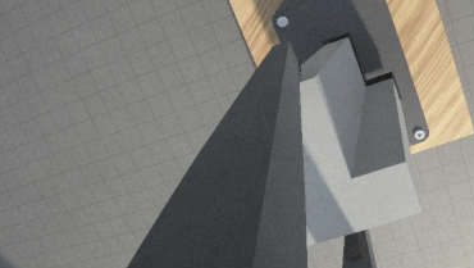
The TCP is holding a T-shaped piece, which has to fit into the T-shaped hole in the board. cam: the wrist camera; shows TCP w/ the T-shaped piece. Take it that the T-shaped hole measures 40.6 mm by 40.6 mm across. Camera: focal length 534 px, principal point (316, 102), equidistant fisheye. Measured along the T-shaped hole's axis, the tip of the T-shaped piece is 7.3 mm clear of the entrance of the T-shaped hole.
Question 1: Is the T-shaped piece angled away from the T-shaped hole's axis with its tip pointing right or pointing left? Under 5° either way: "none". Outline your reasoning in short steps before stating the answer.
Tip at (350, 79)
50 mm back along its center line: (343, 97)
If it were straight, that would be at (351, 117)
The difference has a component of 7.1 px left
At about 2.48 px/mm, that's 7.1 / 2.48 = 2.9 mm
Its back end leans asin(2.9 / 50) = 3° that way, so its tip points right
So: none

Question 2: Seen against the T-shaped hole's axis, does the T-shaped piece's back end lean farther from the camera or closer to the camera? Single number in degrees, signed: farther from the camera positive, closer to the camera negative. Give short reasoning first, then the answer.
If it were straight, the T-shaped piece would be seen about 18° from end-on
It's seen about 9° from end-on
Its back end leans 18 - 9 = 9° closer to the camera, so its tip points farther from the camera
So: -9

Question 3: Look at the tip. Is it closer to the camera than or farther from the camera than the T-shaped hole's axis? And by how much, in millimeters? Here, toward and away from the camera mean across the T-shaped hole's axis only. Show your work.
Tip at (350, 79), T-shaped hole at (349, 74)
Gap along the axis ≈ 7.3 mm
Pushed straight in, it lands at (350, 74)
Its miss has a component of 0.3 px closer to the camera
Scale that way ≈ 1.88 px/mm
Offset = 0.3 / 1.88 = 0.2 mm
So: 0.2 mm closer
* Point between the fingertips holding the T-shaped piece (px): (324, 140)
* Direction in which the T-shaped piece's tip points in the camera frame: [0.12, -0.19, 0.98]
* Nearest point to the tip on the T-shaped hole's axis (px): (349, 79)
